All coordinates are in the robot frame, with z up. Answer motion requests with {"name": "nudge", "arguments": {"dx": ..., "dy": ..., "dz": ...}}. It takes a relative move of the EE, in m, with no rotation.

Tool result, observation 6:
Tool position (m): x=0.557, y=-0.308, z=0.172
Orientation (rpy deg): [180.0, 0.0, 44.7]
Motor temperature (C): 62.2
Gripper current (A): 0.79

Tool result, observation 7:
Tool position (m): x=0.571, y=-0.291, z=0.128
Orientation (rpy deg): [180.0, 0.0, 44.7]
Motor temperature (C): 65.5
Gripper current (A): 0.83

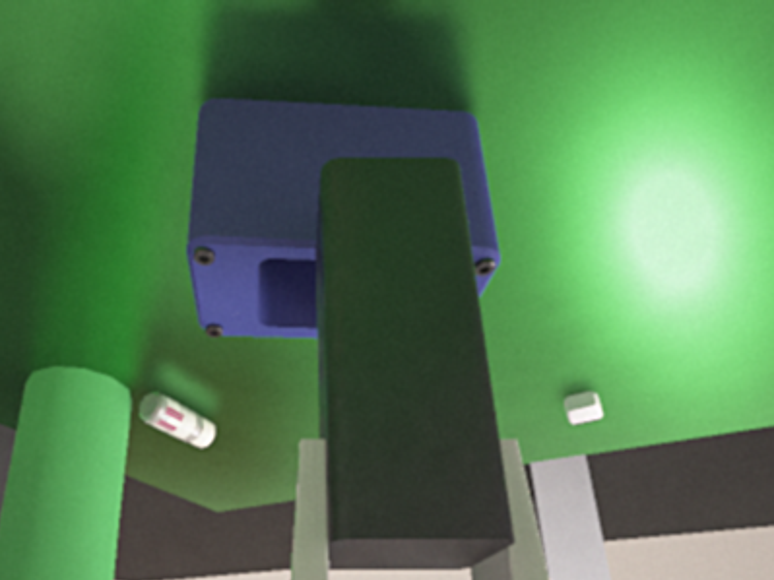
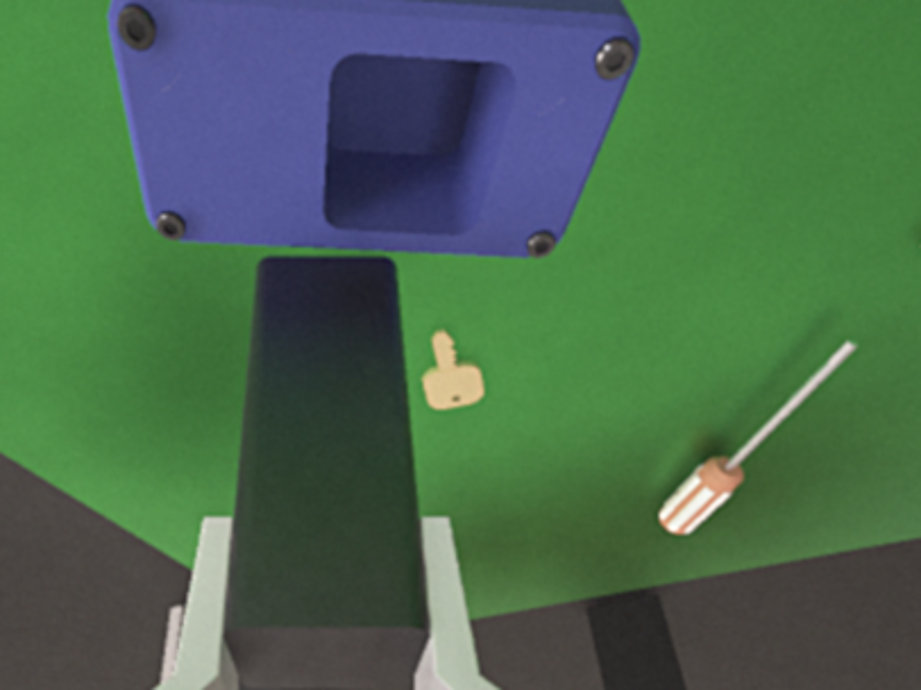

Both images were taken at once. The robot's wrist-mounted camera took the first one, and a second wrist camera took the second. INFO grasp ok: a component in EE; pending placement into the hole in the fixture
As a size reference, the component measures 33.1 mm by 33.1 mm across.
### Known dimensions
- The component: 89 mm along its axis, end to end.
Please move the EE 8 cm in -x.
{"name": "nudge", "arguments": {"dx": -0.080, "dy": 0.000, "dz": 0.000}}
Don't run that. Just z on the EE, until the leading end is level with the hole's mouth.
{"name": "nudge", "arguments": {"dx": 0.000, "dy": 0.000, "dz": -0.003}}
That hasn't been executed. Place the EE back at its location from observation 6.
{"name": "nudge", "arguments": {"dx": -0.014, "dy": -0.017, "dz": 0.044}}
